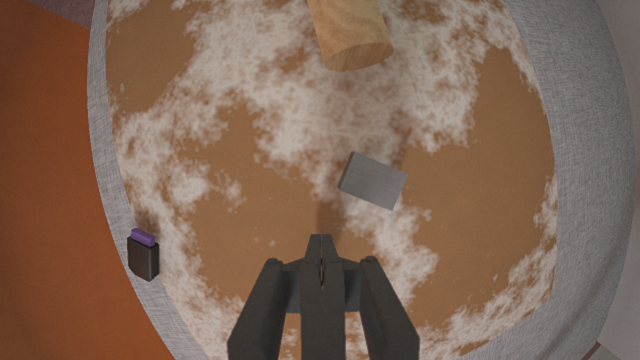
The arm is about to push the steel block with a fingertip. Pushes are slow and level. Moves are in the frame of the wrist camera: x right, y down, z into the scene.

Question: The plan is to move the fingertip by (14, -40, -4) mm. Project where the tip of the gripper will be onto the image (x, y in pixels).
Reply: (346, 183)

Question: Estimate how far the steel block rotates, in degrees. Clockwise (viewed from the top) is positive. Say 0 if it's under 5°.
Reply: 39
